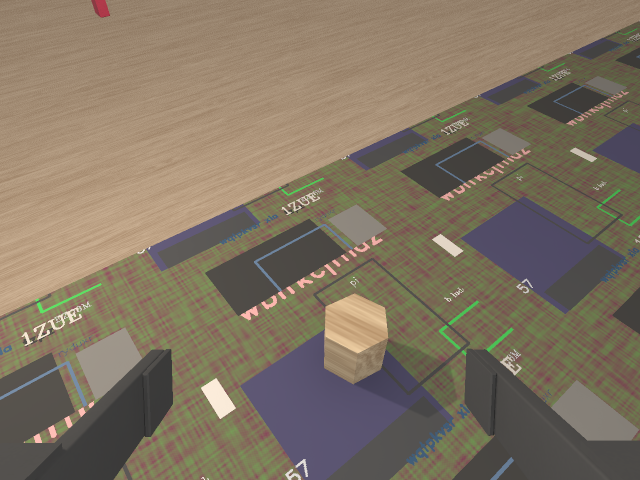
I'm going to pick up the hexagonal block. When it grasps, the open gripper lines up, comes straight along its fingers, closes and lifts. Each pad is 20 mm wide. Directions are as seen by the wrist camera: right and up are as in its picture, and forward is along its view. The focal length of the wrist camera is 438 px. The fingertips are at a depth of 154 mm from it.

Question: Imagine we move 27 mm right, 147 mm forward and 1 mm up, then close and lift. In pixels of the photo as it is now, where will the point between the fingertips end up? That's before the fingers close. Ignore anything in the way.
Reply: (358, 308)

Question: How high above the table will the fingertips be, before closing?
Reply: 41 mm

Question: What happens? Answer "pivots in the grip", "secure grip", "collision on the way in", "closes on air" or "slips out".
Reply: secure grip

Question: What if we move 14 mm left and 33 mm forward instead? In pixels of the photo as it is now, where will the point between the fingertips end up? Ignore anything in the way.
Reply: (287, 352)

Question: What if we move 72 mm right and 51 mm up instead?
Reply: (524, 232)
